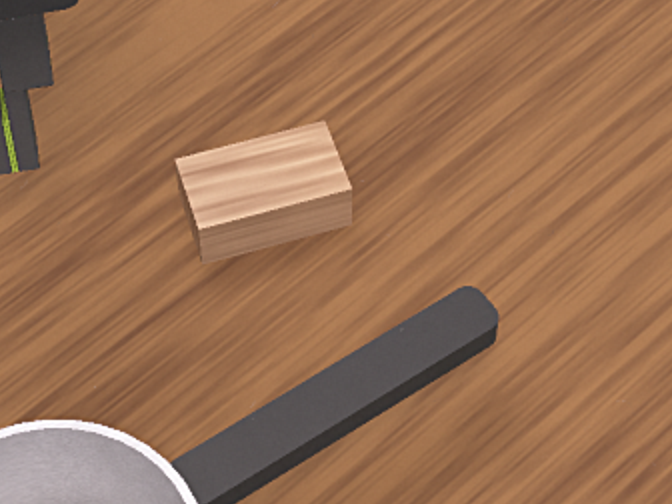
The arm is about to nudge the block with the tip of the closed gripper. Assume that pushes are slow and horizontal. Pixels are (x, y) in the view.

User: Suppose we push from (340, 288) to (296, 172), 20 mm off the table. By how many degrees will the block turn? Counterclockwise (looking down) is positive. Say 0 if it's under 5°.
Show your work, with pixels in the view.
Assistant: In the view, it goes mostly up.
The center of mass is at (263, 192). Projected to the push's height, it's at (263, 183).
The push's line passes right of the center of mass.
Pushing up, right of the center of mass, turns it counterclockwise.
Answer: 39
